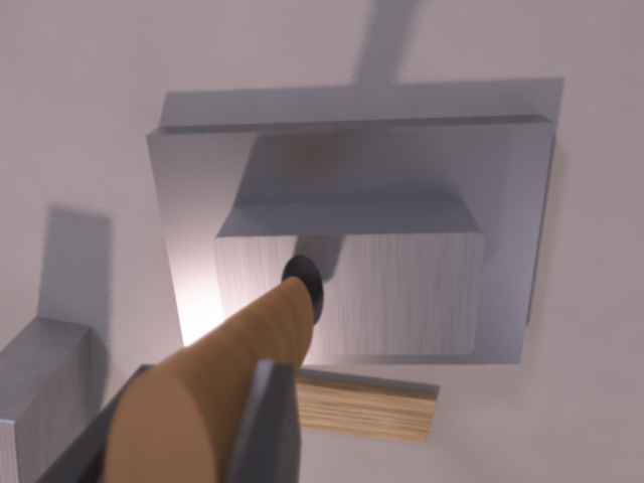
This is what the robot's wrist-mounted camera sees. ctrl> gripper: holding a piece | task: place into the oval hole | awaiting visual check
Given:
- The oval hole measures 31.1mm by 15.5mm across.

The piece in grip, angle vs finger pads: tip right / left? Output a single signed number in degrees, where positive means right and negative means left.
-1
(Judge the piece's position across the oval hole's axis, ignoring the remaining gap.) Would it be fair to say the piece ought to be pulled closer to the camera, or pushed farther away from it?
pulled
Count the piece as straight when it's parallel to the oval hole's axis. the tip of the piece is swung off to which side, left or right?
right
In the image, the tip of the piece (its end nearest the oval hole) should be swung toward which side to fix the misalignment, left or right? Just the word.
left
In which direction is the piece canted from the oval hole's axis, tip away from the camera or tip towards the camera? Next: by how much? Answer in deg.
away, 23 degrees
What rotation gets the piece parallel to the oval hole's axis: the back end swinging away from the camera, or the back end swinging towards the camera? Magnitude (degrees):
away, 23 degrees
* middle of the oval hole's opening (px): (302, 293)
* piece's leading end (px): (294, 319)
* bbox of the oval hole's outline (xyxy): [280, 255, 324, 329]
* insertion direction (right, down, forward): [0.05, -0.42, 0.90]
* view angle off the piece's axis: 12 degrees
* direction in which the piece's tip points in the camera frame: [0.08, -0.02, 1.00]
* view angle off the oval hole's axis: 31 degrees
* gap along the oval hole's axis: 14.7 mm
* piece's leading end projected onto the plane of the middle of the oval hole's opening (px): (298, 296)
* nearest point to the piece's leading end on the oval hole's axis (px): (298, 316)
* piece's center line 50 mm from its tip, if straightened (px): (274, 432)
